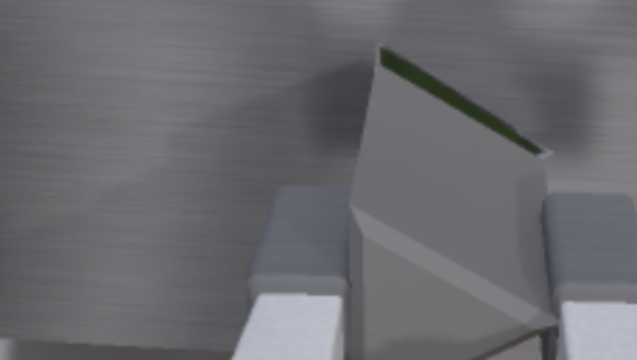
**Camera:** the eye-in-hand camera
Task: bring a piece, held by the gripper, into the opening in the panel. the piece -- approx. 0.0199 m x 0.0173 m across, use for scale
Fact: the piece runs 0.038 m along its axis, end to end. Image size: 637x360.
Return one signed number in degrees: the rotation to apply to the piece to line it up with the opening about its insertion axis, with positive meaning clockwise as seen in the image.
2
